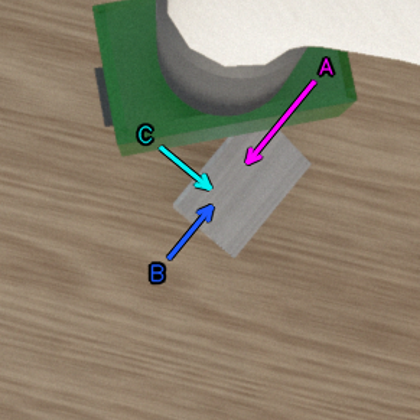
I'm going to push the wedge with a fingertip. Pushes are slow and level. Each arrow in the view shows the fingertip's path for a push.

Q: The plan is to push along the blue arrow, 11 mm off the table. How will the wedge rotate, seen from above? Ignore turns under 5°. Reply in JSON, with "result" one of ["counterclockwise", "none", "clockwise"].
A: {"result": "none"}

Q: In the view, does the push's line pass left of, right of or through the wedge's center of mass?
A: Through it

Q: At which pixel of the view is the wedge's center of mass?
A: (234, 177)

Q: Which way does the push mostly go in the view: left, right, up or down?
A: up
